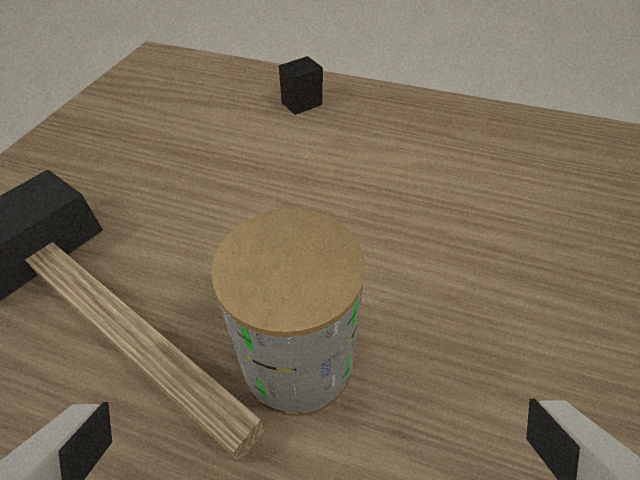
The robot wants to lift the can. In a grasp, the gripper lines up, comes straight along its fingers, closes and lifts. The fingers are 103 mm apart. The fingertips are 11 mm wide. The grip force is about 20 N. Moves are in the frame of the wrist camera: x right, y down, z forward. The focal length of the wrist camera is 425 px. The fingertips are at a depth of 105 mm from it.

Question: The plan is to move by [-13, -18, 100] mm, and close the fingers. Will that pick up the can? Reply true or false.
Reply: true

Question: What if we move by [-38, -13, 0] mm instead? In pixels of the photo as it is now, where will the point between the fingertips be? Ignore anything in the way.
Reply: [166, 367]

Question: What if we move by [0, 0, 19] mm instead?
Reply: [319, 392]
